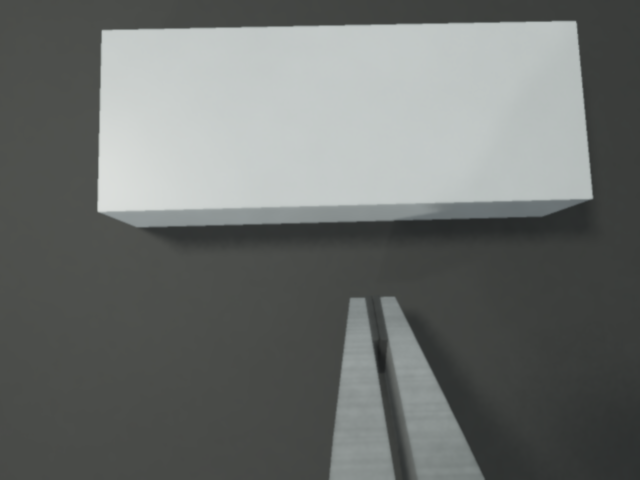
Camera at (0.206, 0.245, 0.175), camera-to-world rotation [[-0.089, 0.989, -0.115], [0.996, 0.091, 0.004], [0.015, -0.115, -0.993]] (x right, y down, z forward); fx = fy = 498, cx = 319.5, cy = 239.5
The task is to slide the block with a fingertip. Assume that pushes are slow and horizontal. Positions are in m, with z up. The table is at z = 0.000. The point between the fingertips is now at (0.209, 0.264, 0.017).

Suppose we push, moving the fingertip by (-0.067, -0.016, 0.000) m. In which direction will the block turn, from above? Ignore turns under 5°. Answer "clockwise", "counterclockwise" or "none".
none
